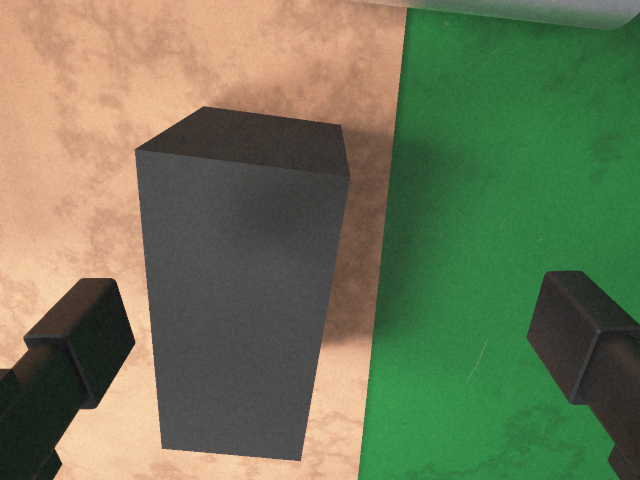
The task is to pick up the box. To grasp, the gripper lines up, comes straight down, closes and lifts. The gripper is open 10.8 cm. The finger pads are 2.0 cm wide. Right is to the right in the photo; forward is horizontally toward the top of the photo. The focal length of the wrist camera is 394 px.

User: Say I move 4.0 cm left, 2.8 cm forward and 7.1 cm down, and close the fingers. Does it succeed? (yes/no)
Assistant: yes

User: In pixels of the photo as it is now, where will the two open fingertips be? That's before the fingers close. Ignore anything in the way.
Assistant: (89, 142) and (363, 136)

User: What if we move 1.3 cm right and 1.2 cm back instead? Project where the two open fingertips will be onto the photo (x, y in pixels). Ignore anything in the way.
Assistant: (183, 345) and (570, 341)

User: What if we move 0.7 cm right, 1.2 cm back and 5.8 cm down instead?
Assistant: (212, 246) and (475, 242)

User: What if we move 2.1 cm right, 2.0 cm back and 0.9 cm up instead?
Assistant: (205, 391) and (610, 387)

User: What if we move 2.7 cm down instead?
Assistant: (163, 261) and (495, 255)

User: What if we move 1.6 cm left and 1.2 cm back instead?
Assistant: (81, 346) and (465, 341)
